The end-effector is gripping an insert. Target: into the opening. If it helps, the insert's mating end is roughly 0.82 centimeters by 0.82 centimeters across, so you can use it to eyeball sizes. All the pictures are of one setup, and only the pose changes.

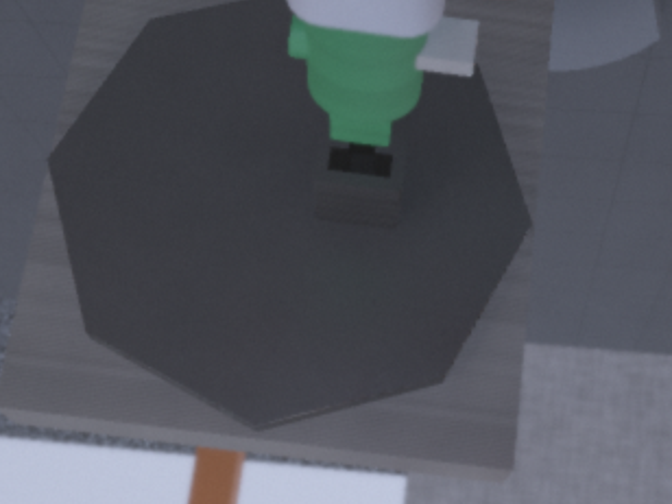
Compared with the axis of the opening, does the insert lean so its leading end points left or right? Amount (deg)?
0.1° right
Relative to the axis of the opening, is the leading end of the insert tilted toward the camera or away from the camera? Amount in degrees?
0.0°
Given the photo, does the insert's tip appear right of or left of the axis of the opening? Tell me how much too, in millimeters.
0.1 mm left
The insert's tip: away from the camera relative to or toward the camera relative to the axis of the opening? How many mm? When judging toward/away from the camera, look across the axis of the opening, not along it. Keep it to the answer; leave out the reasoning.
0.3 mm toward
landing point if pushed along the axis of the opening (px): [361, 147]
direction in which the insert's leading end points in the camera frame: [-0.07, 0.26, 0.96]

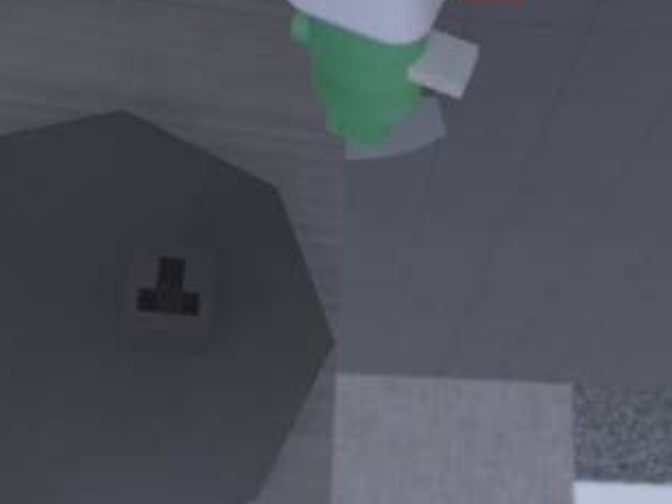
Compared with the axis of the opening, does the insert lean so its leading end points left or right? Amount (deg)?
9.2° right
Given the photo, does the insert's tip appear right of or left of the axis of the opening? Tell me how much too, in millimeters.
22.6 mm right
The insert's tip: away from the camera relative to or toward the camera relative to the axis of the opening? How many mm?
21.2 mm away
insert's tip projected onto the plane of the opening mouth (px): [336, 200]
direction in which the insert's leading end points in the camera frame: [-0.07, 0.26, 0.96]

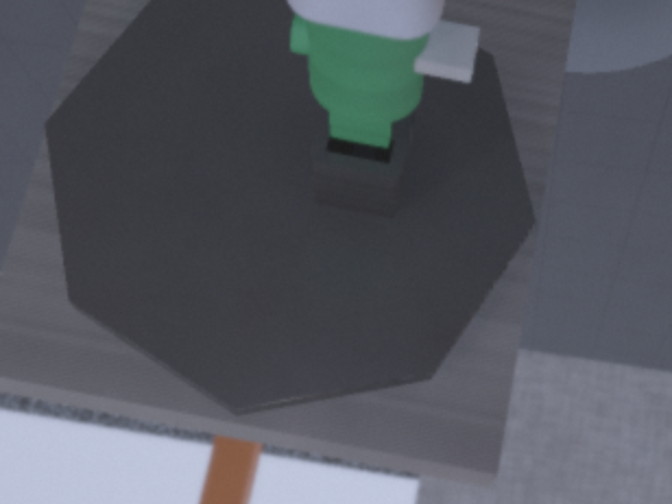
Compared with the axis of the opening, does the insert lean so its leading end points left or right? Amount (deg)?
0.1° right
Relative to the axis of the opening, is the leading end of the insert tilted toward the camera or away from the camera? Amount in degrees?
0.0°
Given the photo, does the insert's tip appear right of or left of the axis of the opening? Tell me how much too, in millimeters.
0.1 mm right
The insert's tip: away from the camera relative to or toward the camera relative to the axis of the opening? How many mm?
0.3 mm toward
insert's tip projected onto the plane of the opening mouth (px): [364, 130]
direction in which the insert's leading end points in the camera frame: [-0.06, 0.26, 0.96]

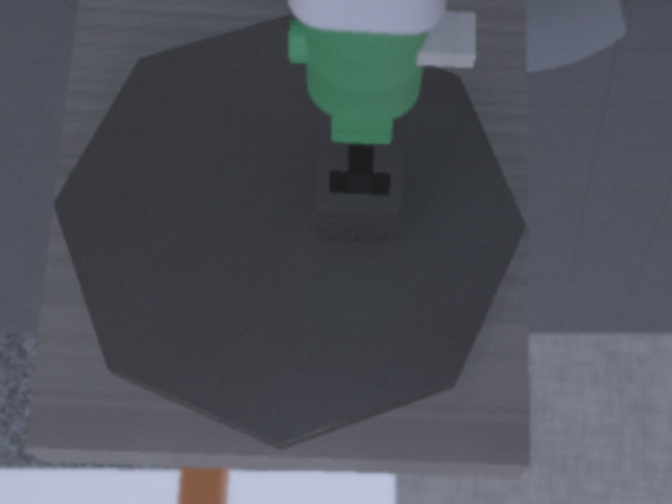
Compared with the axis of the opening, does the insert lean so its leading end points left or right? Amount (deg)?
0.0°
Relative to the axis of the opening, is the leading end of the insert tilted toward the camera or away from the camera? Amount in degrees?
0.0°
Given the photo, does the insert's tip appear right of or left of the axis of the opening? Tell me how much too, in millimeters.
0.0 mm
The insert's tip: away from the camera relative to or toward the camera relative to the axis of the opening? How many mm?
0.0 mm
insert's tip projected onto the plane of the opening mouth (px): [360, 166]
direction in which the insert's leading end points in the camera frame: [-0.07, 0.26, 0.96]

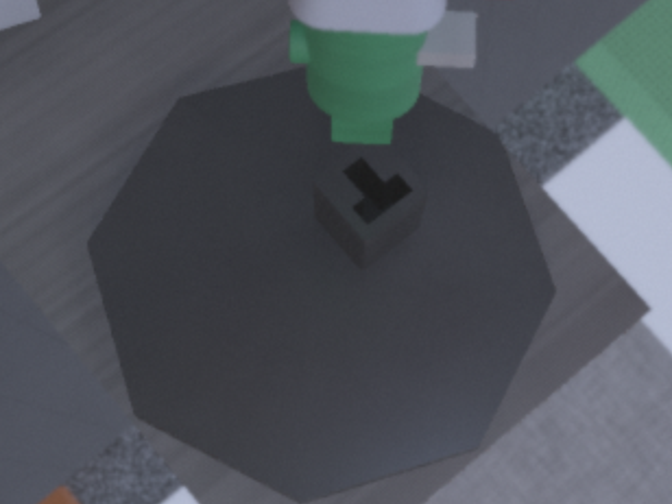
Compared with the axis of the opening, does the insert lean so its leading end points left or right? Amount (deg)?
1.5° right
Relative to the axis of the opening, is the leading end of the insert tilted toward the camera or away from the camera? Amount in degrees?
2.3° toward
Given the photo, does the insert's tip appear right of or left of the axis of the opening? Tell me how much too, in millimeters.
2.3 mm left
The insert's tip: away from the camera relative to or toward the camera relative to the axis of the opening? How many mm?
2.6 mm away
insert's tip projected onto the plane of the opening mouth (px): [358, 168]
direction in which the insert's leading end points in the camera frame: [-0.07, 0.26, 0.96]

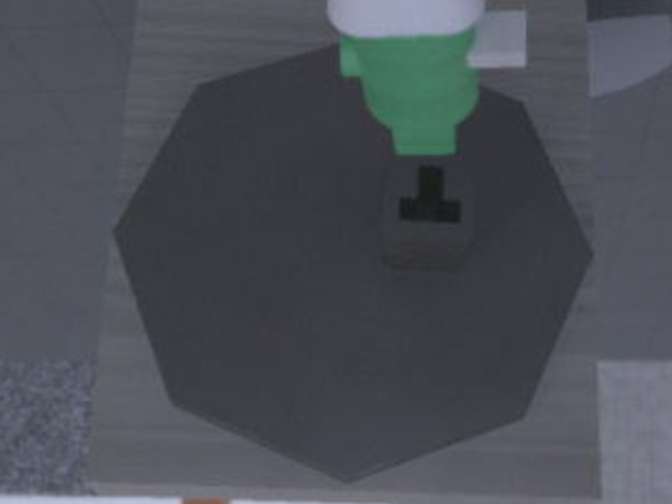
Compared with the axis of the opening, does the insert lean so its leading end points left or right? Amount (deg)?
8.5° right
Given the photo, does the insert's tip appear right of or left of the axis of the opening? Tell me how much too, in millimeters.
1.7 mm left
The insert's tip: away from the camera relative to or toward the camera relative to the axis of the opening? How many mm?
3.3 mm away
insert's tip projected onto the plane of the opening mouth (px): [422, 172]
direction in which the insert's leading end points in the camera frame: [0.08, 0.30, 0.95]
